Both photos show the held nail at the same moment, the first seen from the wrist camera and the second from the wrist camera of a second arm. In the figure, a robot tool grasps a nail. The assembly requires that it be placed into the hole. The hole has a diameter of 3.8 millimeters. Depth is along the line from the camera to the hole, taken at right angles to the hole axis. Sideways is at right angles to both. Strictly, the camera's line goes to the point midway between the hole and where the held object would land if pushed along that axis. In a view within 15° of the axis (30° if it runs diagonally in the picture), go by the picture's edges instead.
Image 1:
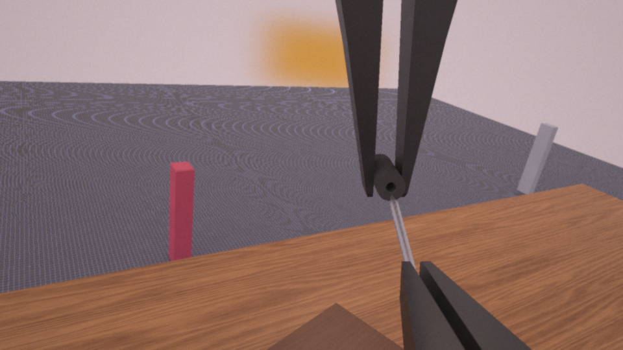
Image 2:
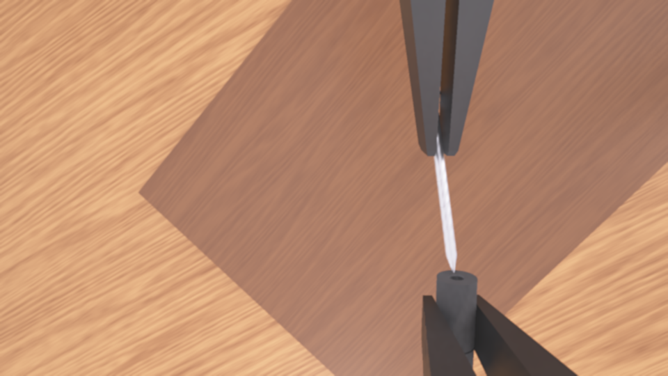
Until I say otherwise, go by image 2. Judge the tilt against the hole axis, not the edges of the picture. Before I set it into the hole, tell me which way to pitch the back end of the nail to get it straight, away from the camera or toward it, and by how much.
Toward the camera by 24.5°
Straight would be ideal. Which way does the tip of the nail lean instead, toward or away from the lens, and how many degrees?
Toward the lens, 24.5°
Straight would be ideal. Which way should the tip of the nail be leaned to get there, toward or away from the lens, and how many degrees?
Away from the lens, 24.5°
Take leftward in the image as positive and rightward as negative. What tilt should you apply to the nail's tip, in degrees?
9.4°
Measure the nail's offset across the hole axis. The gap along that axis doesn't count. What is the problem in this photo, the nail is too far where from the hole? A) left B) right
A
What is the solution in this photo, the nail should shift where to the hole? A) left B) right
B
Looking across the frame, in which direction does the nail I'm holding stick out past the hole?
To the left.
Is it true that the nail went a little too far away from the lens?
Yes
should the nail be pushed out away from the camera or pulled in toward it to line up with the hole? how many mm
pulled in toward the camera, 2.8 mm
